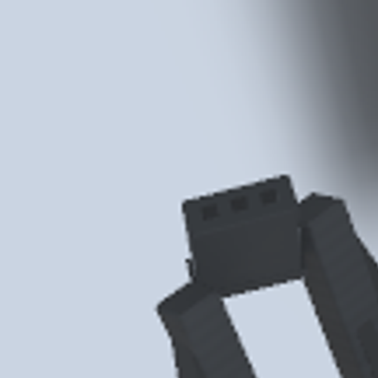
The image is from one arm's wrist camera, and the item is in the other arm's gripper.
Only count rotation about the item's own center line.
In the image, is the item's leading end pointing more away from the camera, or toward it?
Toward
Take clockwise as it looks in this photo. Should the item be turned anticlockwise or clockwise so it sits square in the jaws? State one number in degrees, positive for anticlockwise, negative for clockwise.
27
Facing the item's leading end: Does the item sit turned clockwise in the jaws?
Yes
